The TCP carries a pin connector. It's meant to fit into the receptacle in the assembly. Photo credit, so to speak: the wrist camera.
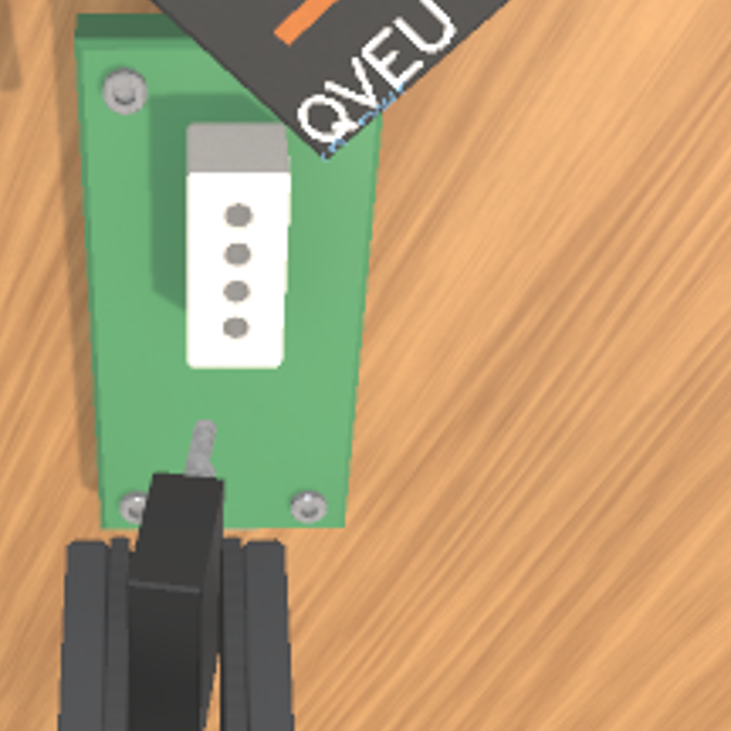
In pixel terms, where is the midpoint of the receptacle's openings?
[236, 274]
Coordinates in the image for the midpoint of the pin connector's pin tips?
[204, 490]
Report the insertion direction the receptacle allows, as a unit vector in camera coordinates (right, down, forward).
[0.00, -0.68, 0.73]
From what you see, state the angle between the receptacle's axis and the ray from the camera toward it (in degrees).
34 deg
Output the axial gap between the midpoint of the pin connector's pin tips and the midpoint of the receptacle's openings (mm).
41.6 mm
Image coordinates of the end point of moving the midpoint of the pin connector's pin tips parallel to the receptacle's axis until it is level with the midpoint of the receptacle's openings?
[199, 247]
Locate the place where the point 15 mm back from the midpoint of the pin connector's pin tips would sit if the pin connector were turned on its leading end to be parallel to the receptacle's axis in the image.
[207, 605]
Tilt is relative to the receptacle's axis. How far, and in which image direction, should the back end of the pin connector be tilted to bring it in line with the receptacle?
9° to the right
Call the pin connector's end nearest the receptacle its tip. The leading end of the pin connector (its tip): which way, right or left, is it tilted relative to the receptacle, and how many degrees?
Right, 9°
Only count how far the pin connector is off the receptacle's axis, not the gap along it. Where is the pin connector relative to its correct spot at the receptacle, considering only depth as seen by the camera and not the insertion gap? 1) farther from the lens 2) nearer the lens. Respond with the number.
2
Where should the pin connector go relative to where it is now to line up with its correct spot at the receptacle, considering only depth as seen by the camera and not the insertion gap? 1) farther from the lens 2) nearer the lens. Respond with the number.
1
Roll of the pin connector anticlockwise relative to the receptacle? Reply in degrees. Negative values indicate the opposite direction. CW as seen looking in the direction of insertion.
0
